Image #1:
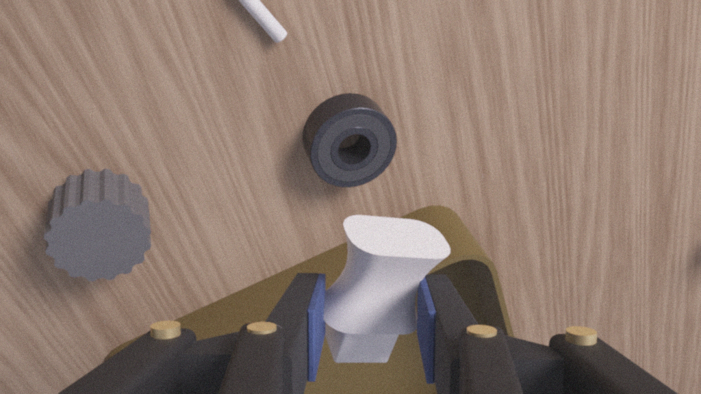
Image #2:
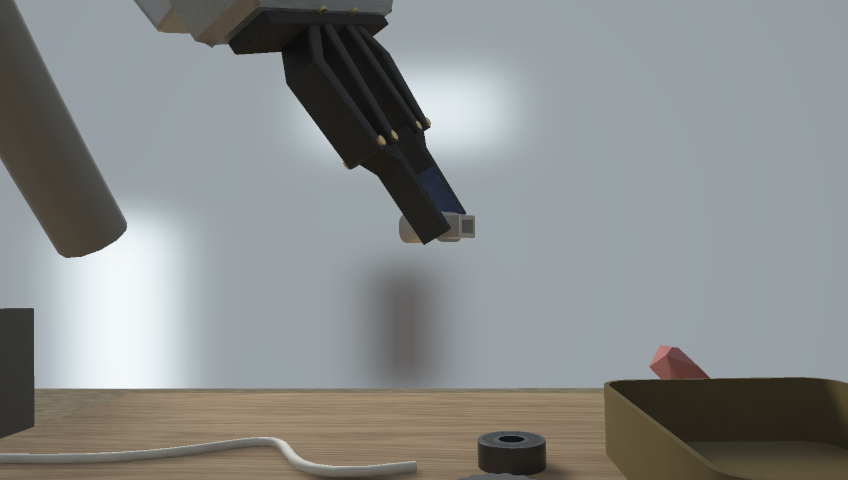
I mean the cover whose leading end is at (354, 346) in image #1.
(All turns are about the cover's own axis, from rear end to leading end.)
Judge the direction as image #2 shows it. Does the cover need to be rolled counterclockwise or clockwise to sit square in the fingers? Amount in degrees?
counterclockwise, 18.7°
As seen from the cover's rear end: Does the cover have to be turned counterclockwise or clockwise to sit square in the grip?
clockwise
